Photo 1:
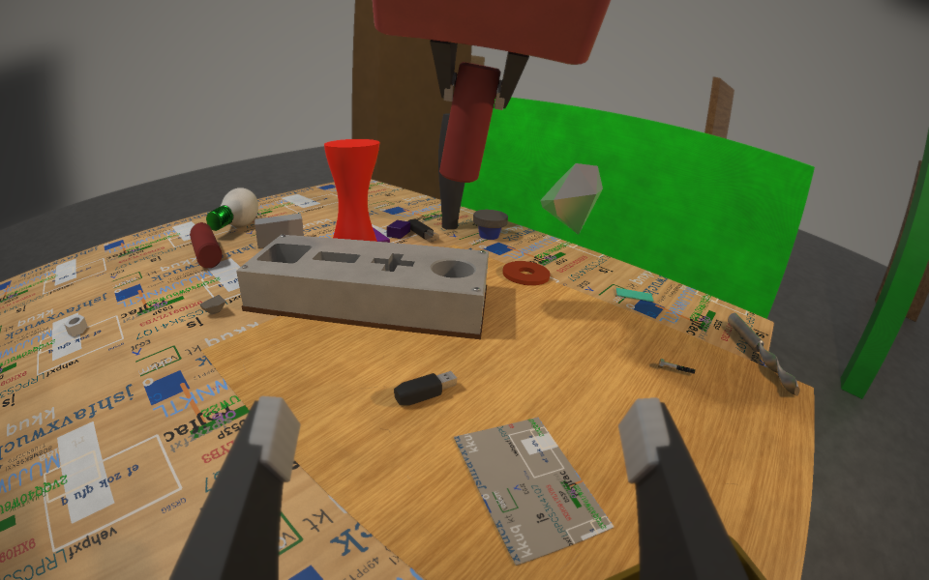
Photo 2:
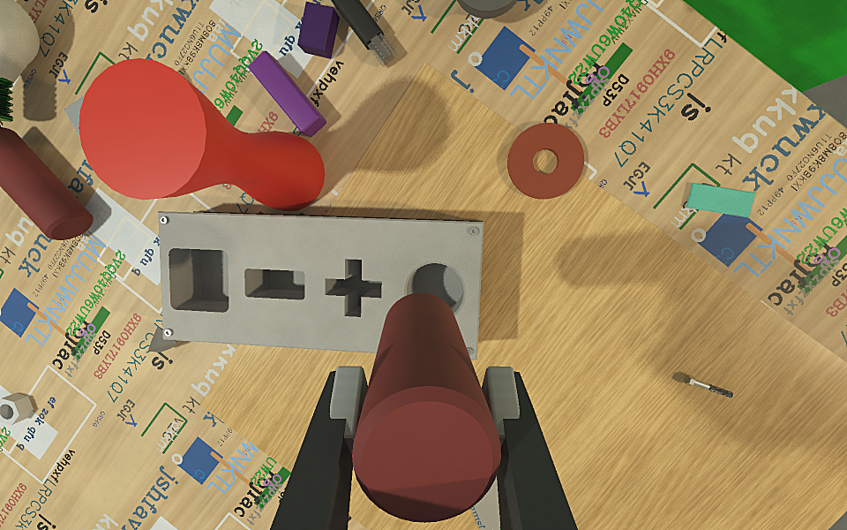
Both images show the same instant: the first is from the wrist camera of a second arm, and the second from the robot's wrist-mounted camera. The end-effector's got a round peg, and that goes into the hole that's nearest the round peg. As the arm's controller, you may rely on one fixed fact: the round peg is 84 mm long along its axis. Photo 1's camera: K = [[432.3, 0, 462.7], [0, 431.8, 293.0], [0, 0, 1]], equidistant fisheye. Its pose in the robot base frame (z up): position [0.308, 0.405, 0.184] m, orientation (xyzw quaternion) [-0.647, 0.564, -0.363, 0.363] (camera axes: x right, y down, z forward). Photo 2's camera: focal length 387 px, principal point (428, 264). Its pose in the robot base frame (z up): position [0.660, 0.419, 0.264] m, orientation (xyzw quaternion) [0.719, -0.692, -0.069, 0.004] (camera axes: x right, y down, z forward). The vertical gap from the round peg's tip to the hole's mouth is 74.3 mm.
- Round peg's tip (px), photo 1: (458, 176)
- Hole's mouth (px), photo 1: (453, 267)
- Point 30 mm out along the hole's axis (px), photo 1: (455, 232)
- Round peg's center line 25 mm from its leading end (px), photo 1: (464, 144)
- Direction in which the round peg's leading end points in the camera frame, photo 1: [-0.19, 0.84, 0.51]
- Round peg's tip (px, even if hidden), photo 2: (420, 326)
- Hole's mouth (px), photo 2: (434, 292)
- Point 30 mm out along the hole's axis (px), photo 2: (430, 302)
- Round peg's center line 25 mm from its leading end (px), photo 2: (421, 349)
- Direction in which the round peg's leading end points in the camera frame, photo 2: [-0.04, -0.15, 0.99]
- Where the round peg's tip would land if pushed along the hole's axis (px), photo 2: (434, 294)
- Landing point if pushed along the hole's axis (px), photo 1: (453, 268)
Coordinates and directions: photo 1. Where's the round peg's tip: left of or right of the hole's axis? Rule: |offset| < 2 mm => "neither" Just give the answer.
neither
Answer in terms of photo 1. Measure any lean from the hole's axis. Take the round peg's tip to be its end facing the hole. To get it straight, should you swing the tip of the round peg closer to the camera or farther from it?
closer
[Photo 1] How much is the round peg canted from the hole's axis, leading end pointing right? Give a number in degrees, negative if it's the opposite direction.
-7
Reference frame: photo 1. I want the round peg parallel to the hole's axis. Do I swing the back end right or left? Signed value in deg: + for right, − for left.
-7
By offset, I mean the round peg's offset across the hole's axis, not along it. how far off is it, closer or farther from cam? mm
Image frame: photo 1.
closer, 1.0 mm
